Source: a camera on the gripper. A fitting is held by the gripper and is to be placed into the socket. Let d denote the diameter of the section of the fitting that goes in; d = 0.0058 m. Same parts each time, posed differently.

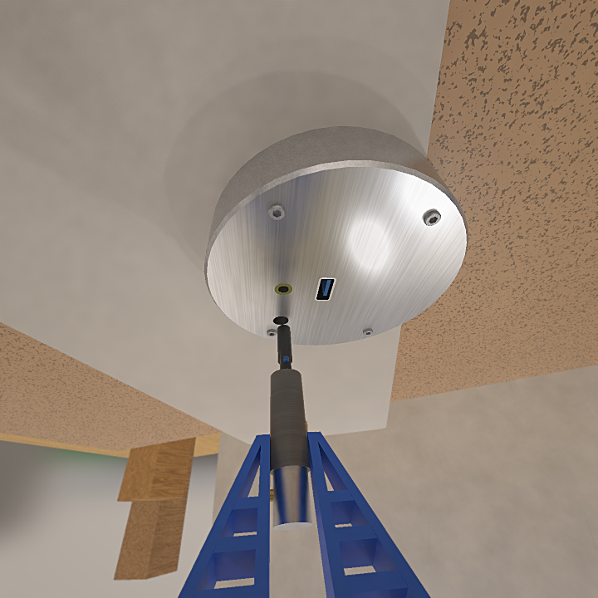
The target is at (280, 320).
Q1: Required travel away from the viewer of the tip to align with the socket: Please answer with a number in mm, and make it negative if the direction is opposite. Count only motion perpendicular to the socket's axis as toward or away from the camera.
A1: -1.7
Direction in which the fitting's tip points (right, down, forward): [-0.07, -0.68, 0.73]
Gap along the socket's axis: 3.2 mm

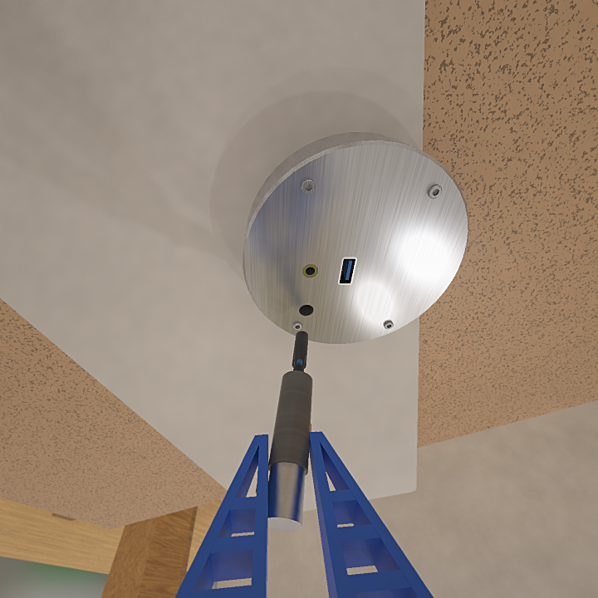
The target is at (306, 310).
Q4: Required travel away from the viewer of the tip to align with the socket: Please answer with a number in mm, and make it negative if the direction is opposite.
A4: -4.4
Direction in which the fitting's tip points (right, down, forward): [0.08, -0.61, 0.79]
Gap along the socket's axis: 11.6 mm

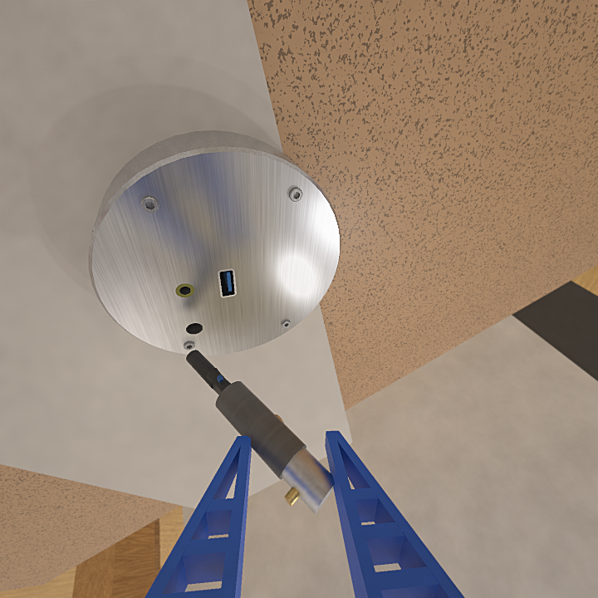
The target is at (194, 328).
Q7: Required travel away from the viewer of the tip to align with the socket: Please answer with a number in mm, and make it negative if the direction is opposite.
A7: 0.2
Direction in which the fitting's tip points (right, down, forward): [-0.73, -0.48, 0.49]
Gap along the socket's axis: 14.7 mm

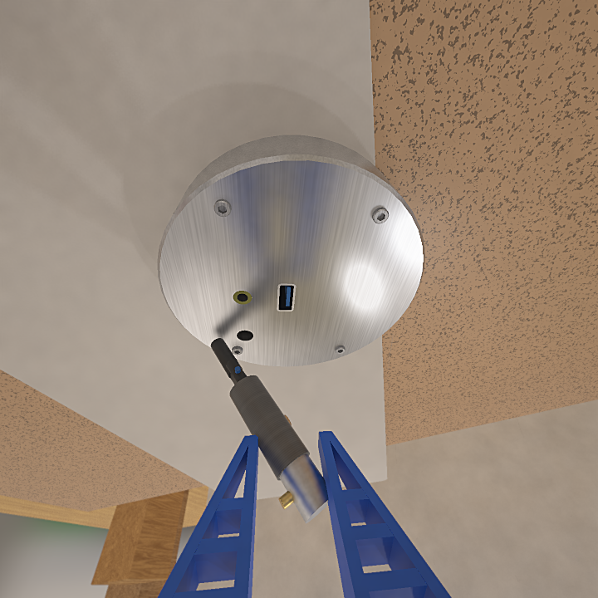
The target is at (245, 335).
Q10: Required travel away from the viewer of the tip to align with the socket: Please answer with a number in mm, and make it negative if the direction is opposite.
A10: -3.2
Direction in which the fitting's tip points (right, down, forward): [-0.58, -0.57, 0.58]
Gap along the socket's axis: 2.7 mm

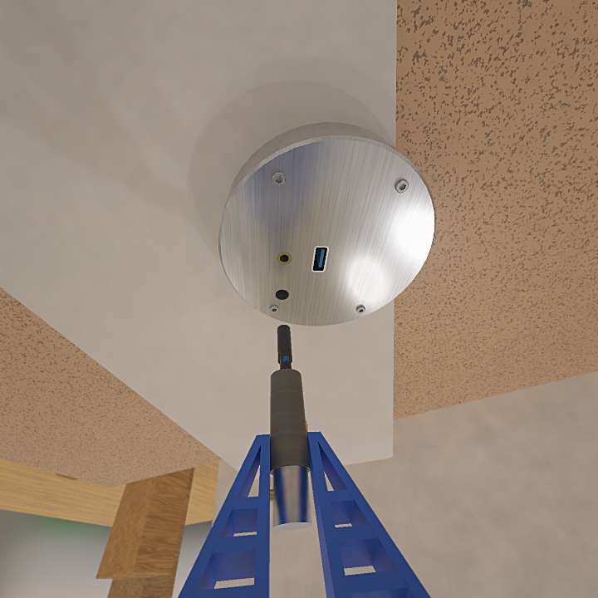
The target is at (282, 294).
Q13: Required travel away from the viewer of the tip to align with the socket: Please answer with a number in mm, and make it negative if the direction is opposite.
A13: 0.0
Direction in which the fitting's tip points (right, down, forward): [-0.07, -0.68, 0.73]
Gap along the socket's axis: 22.5 mm

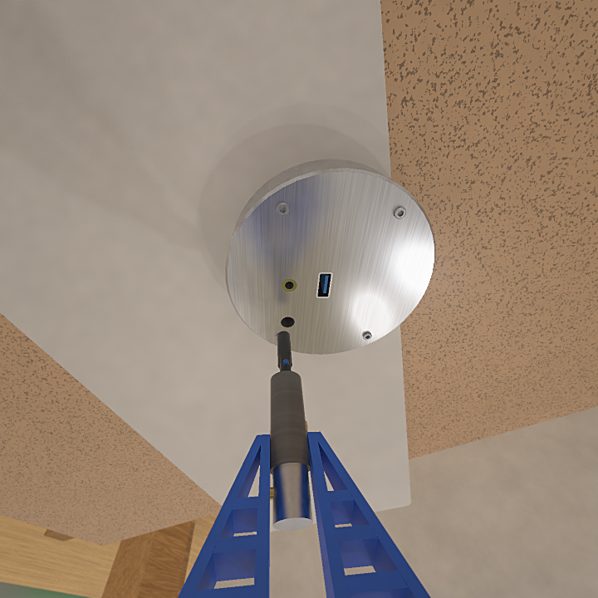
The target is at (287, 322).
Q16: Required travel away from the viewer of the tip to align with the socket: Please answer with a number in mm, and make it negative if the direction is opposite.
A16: 4.1
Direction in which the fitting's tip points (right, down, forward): [-0.08, -0.61, 0.79]
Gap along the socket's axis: 14.0 mm
